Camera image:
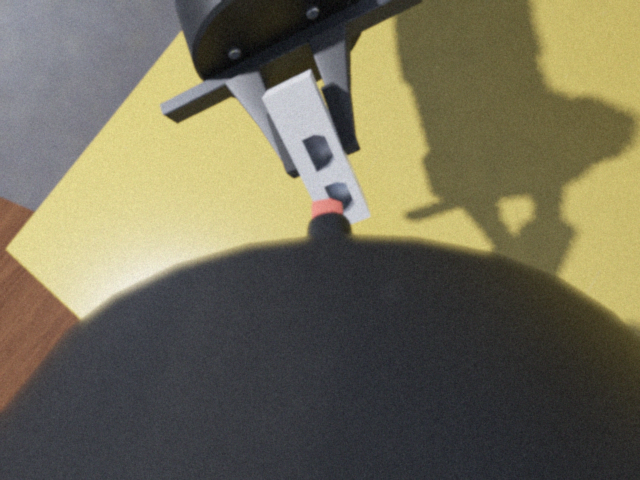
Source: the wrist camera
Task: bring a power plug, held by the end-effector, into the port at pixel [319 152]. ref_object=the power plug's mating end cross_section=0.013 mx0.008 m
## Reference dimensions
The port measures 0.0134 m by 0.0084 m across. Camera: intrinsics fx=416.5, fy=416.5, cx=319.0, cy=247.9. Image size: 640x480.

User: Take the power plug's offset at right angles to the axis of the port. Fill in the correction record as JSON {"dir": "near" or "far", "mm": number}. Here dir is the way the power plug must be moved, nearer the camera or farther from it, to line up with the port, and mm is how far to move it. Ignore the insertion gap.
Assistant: {"dir": "near", "mm": 6.2}

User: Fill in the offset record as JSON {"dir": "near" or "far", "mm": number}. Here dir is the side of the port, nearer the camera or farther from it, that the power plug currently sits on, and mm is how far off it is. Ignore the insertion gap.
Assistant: {"dir": "far", "mm": 6.2}

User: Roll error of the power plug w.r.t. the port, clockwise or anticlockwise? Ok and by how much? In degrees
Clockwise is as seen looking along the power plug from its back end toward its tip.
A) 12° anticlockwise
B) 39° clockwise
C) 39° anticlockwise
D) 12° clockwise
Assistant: D

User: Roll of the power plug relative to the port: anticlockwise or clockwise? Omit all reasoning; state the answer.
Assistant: clockwise

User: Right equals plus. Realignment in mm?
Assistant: -3.4 mm

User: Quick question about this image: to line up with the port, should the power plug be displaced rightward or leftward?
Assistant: It should be displaced leftward.

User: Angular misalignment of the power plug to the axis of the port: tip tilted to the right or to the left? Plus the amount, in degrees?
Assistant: left, 1°
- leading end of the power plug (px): (330, 218)
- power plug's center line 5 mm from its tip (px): (330, 227)
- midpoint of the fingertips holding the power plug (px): (333, 266)
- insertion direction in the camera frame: [0.01, -0.50, 0.87]
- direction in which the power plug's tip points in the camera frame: [-0.01, -0.55, 0.84]
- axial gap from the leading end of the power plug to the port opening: 43.2 mm
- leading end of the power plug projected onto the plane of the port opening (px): (328, 168)
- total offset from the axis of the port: 7.1 mm
